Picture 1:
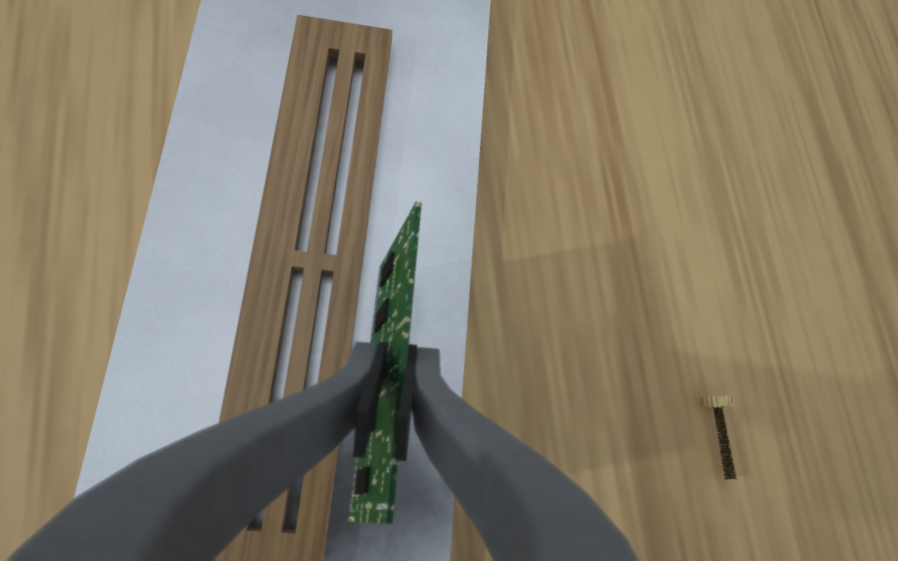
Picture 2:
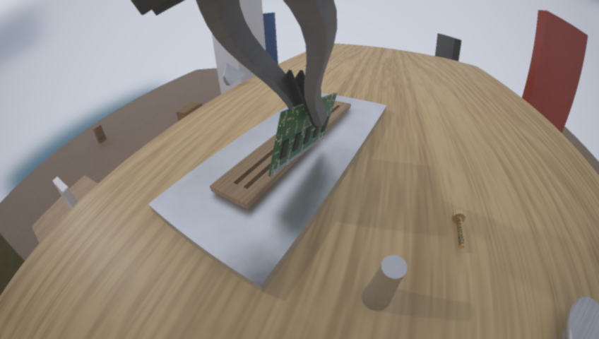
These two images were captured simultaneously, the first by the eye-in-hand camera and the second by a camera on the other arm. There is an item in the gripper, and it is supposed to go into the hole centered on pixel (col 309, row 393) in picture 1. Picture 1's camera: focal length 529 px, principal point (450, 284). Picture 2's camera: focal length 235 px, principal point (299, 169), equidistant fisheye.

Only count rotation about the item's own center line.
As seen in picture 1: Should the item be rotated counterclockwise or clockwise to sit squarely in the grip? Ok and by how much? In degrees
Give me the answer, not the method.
Clockwise, 1 degree
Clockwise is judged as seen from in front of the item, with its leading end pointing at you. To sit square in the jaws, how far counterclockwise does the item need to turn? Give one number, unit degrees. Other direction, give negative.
1
